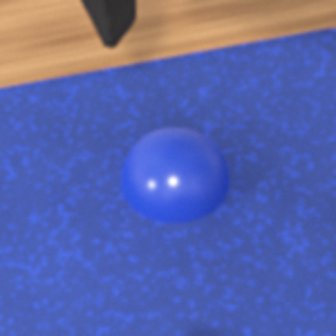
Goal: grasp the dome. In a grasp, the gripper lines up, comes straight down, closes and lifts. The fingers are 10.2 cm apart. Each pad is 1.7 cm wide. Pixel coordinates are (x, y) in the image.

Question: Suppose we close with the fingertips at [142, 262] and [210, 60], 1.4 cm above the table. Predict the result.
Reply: It slips out of the fingers as they lift.
